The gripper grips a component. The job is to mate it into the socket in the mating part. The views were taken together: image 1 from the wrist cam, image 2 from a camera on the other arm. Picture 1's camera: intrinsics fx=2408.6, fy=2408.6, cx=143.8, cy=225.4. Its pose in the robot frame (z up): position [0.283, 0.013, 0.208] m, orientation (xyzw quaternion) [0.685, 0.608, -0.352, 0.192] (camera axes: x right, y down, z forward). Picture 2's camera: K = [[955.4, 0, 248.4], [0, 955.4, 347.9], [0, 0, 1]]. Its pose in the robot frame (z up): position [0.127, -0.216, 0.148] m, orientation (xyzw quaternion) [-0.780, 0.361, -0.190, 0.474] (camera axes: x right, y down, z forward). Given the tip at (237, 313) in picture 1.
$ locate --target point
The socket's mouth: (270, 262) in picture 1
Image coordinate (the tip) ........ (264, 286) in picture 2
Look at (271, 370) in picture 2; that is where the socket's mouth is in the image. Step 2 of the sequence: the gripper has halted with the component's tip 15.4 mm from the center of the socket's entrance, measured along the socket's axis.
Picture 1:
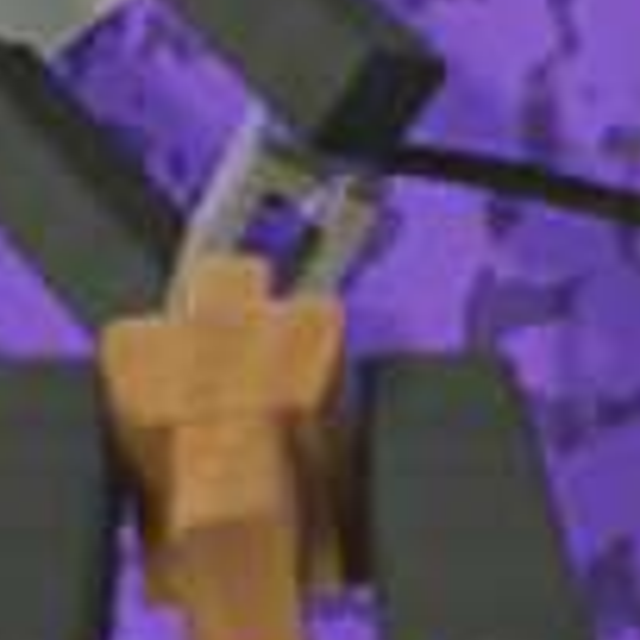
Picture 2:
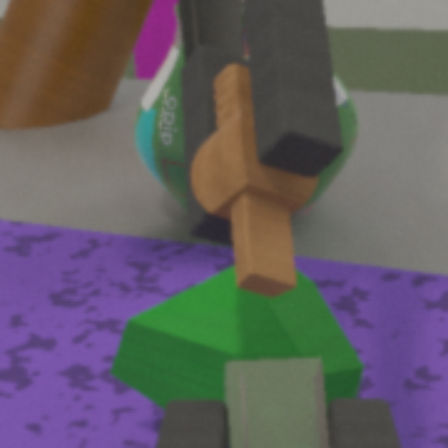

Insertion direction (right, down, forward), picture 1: [0.10, -0.31, 0.94]
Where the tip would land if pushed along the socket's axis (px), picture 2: (270, 366)

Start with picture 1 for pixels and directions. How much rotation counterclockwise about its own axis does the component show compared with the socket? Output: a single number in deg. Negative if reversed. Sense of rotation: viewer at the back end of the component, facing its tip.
+34.8

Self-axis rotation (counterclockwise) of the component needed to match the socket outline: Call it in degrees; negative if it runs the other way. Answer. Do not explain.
-34.8
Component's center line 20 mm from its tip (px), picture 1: (239, 421)
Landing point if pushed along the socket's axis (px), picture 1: (249, 248)
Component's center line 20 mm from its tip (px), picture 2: (256, 193)

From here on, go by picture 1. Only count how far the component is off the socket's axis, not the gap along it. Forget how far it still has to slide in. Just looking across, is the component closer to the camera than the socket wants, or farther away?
closer

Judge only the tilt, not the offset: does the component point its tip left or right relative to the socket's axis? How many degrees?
4.2° left

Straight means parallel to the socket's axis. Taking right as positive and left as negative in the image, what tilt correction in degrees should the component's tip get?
4.2°
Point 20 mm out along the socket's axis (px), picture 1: (256, 349)
